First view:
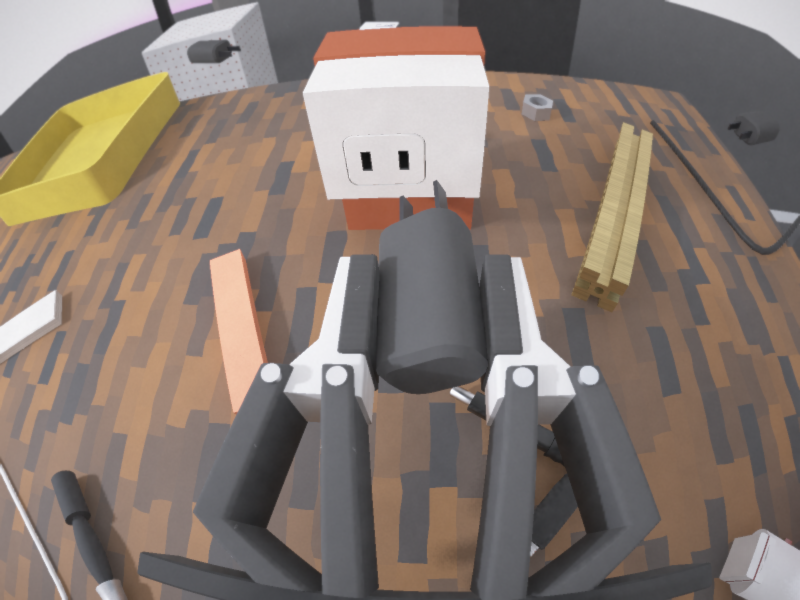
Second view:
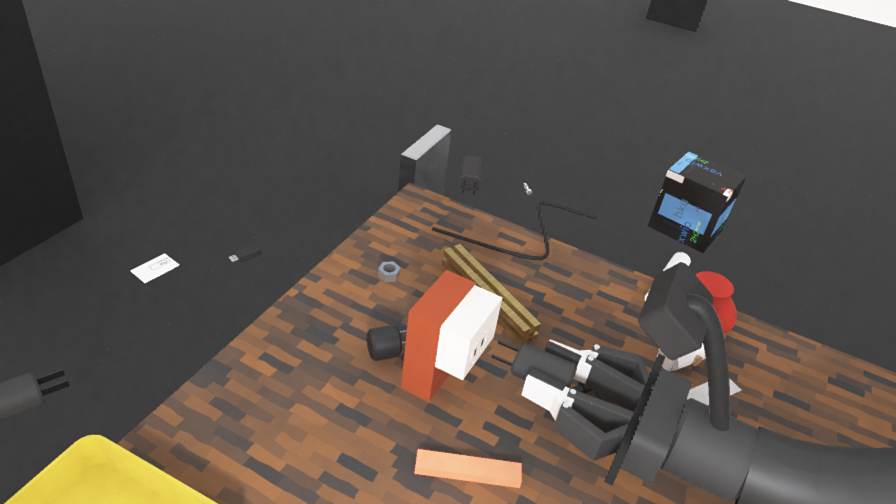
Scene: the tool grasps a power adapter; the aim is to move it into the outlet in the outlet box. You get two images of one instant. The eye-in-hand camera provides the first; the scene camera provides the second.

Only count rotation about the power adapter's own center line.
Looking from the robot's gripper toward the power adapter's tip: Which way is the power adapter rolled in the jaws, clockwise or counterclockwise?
Counterclockwise

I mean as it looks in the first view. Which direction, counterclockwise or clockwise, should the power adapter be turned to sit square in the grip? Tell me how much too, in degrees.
29° clockwise

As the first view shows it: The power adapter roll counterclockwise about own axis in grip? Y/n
Yes

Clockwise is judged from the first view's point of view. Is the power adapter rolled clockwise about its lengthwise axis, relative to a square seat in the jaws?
No
